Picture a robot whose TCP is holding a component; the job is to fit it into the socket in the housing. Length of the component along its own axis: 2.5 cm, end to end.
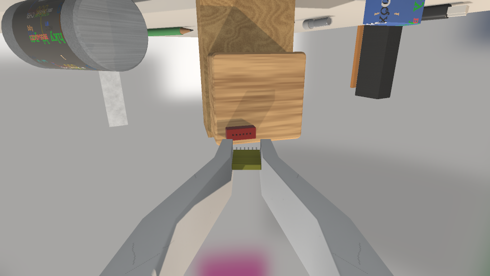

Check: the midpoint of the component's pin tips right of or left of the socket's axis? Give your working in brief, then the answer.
Tip at (246, 147), socket at (241, 134)
Gap along the axis ≈ 20.8 mm
Pushed straight in, it lands at (239, 137)
Its miss has a component of 2.4 px left
Scale that way ≈ 1.35 px/mm
Offset = 2.4 / 1.35 = 1.8 mm
Answer: Left
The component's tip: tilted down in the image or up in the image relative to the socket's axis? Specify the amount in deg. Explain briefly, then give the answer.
Tip at (246, 147)
20 mm back along its center line: (246, 162)
If it were straight, that would be at (255, 160)
The difference has a component of 2.2 px down in the image
At about 1.61 px/mm, that's 2.2 / 1.61 = 1.4 mm
Its back end leans asin(1.4 / 20) = 4° that way, so its tip points up in the image
Answer: Up, 4 degrees
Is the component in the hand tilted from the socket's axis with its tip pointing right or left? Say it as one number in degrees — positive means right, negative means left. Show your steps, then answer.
Tip at (246, 147)
20 mm back along its center line: (246, 162)
If it were straight, that would be at (255, 160)
The difference has a component of 8.3 px left
At about 1.7 px/mm, that's 8.3 / 1.7 = 4.9 mm
Its back end leans asin(4.9 / 20) = 14° that way, so its tip points right
Answer: 14
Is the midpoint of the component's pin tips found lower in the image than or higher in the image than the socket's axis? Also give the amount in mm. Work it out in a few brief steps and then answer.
Tip at (246, 147), socket at (241, 134)
Gap along the axis ≈ 20.8 mm
Pushed straight in, it lands at (239, 137)
Its miss has a component of 3.3 px down in the image
Scale that way ≈ 1.32 px/mm
Offset = 3.3 / 1.32 = 2.5 mm
Answer: Lower, 2.5 mm
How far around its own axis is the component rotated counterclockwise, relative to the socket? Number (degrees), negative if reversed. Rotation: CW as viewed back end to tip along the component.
0
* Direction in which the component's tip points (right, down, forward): [0.00, -0.38, 0.92]
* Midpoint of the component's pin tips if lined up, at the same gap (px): (249, 143)
